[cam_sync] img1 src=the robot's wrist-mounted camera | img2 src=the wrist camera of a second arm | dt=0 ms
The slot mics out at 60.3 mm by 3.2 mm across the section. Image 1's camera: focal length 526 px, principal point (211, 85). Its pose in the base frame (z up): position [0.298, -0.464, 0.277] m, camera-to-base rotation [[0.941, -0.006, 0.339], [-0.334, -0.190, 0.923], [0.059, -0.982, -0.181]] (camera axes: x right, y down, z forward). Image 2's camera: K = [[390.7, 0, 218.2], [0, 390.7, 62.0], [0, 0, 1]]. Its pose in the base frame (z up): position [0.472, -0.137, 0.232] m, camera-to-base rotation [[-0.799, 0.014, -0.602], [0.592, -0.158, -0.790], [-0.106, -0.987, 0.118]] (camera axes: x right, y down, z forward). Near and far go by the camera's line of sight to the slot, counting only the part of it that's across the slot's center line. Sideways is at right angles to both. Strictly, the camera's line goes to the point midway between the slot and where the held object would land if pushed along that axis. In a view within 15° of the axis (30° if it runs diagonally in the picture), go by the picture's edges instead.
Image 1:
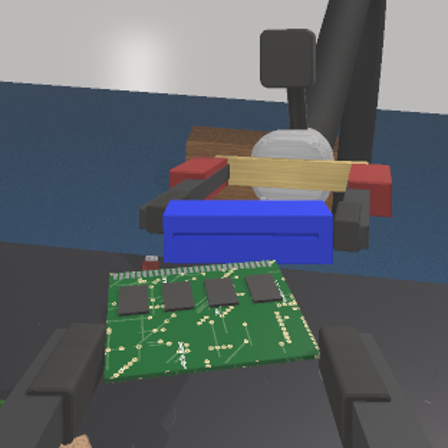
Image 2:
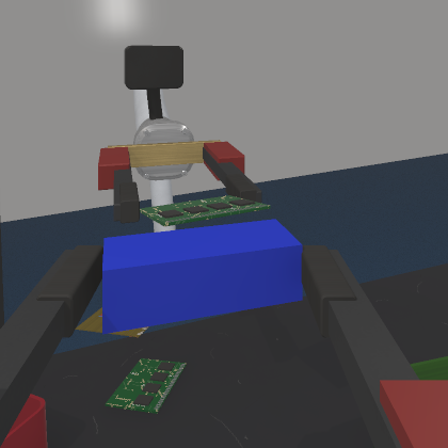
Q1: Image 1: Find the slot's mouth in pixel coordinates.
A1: (245, 236)
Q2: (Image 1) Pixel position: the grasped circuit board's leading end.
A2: (194, 268)
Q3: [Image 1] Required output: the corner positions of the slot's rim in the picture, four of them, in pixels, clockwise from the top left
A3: (172, 232), (318, 233), (318, 240), (172, 239)
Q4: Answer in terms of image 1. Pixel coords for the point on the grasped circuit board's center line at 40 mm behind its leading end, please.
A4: (211, 347)
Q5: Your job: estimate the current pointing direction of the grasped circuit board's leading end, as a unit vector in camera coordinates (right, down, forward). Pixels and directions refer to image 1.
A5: [-0.15, -0.22, 0.96]
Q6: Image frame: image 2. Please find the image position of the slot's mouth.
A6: (197, 249)
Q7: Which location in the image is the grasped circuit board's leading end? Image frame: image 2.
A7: (220, 215)
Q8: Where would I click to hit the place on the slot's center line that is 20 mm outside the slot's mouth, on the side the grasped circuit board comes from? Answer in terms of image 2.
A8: (188, 228)
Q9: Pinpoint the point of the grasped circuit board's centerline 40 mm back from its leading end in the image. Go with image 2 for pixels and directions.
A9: (191, 204)
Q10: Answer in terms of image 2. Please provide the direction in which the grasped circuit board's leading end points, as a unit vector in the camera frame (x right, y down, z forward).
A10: [0.43, -0.19, -0.88]
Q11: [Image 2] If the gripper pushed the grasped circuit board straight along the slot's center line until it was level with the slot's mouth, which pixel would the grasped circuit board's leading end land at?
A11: (241, 245)
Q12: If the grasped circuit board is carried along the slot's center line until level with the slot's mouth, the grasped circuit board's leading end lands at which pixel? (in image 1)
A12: (199, 237)
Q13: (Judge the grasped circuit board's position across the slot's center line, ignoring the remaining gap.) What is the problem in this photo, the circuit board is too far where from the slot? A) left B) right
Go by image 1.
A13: A
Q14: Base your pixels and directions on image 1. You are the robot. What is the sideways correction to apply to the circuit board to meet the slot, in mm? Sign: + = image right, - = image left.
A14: +19 mm
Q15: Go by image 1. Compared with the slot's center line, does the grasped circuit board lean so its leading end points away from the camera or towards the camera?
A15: Towards
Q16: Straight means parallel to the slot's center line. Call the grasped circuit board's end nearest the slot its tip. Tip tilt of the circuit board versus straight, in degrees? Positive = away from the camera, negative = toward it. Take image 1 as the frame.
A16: -10.3°
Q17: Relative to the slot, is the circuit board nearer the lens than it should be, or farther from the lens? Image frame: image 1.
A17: Farther
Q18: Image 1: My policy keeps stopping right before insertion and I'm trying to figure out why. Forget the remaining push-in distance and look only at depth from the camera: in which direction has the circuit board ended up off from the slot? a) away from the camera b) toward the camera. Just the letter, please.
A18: a
